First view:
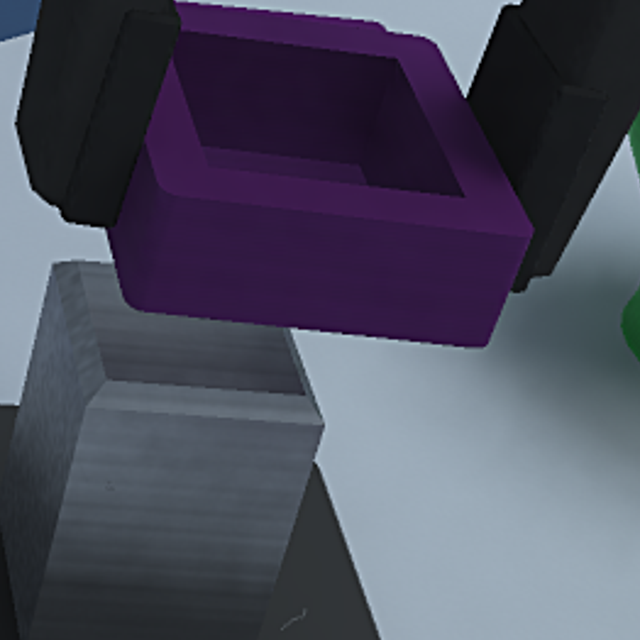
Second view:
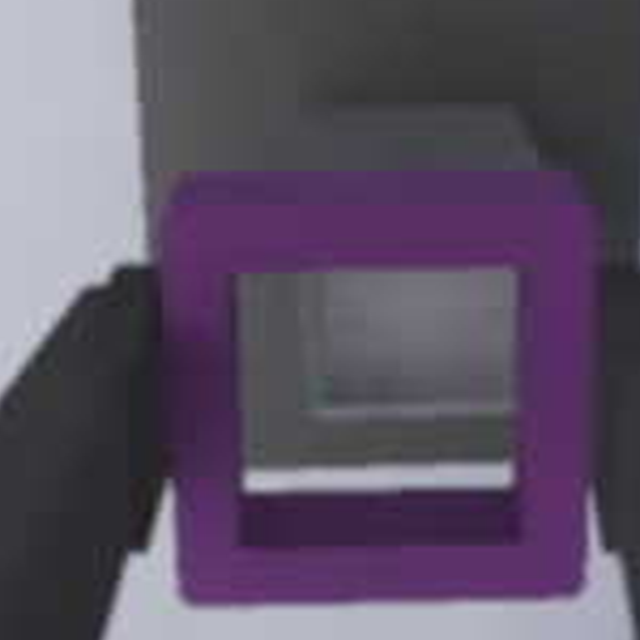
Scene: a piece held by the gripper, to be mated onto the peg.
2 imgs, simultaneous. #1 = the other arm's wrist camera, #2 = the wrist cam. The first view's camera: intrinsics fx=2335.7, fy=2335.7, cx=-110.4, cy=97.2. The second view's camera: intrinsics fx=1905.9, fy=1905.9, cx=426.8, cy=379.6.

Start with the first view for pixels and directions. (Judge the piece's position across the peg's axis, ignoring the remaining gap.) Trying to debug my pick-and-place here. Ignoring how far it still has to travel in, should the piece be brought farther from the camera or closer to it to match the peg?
Closer
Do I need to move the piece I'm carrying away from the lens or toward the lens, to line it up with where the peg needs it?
I need to move it toward the lens.
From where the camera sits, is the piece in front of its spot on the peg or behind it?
behind
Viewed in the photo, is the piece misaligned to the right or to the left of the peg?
Right
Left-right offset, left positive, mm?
-5 mm
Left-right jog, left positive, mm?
5 mm
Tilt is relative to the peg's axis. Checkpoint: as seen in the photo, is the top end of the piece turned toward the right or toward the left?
right
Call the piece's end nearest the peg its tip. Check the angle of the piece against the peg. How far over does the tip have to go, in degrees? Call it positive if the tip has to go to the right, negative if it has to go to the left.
+2°
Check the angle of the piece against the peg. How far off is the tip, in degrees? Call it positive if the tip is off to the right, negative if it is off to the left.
-2°
